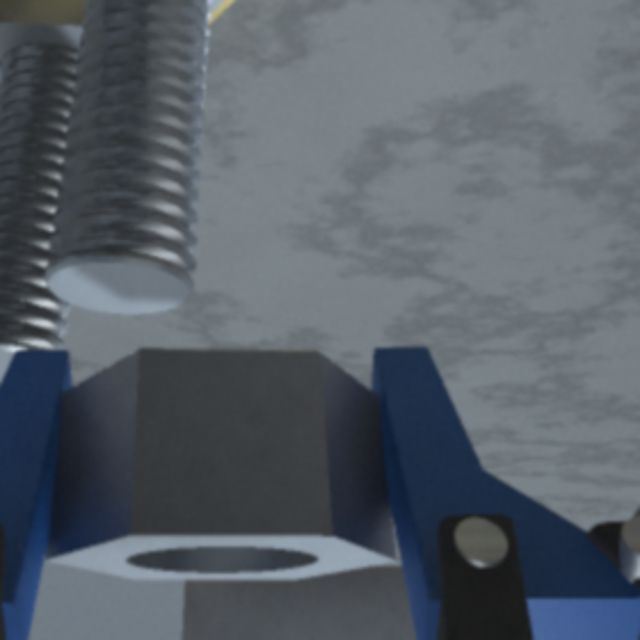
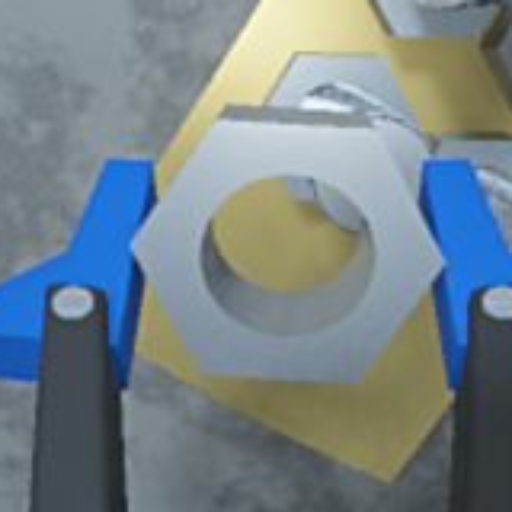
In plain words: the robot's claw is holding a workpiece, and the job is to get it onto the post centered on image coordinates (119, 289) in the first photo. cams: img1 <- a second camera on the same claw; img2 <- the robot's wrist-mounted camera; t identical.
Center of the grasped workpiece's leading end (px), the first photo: x=221, y=392
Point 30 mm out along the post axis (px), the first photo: x=91, y=558
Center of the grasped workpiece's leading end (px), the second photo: x=287, y=222
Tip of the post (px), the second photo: x=374, y=177
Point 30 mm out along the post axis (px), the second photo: x=410, y=224
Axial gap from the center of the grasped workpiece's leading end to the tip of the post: 0.013 m
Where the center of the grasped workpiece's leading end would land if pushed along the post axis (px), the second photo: x=284, y=201
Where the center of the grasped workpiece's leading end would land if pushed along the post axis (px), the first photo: x=225, y=282
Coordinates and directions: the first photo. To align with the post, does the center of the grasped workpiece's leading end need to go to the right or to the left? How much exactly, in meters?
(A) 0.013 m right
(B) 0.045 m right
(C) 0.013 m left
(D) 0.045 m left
C
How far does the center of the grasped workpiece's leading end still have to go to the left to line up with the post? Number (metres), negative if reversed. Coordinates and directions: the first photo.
+0.013
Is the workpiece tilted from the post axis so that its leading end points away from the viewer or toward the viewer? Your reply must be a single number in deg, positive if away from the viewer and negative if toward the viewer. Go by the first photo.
+0.9
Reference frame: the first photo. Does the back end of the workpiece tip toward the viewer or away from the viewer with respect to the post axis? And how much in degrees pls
Toward, 0.9°
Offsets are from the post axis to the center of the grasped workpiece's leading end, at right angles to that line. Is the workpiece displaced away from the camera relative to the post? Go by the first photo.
No
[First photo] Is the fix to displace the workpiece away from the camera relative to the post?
Yes
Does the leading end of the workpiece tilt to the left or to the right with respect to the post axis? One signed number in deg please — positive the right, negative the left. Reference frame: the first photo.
-2.2
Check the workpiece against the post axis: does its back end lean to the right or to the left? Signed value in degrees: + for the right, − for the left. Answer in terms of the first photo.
+2.2
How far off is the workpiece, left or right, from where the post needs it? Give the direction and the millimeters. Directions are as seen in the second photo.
14 mm left
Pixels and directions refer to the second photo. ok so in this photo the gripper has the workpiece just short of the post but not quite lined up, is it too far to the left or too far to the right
too far to the left
